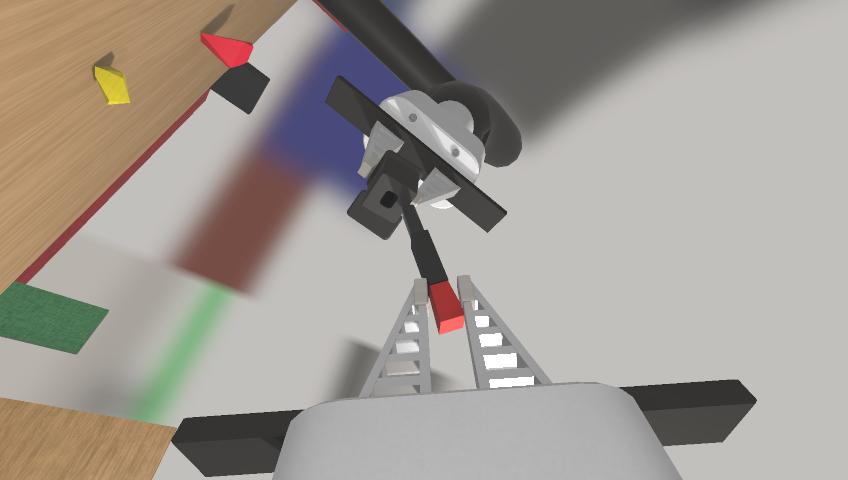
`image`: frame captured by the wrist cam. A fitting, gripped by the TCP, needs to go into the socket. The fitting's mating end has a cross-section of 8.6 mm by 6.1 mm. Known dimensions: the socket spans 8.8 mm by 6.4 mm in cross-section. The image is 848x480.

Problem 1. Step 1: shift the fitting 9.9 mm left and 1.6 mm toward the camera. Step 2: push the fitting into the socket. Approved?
Not yet. Swing the fitting's tail end 23.0° left and 10.3° toward the camera, pivoting on its tip. Twist it 35.7° clockwise, as seen from its tail end. Then make that move, and slide it straight in.
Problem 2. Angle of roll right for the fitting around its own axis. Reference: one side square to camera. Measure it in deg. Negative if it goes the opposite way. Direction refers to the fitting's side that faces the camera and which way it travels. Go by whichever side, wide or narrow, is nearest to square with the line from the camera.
+12.6
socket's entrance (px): [388, 199]
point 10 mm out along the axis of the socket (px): [385, 211]
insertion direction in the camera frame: [0.05, -0.62, 0.78]
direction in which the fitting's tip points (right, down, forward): [-0.30, -0.76, 0.57]
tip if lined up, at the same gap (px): [387, 203]
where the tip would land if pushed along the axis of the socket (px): [408, 207]
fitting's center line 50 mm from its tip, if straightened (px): [396, 289]
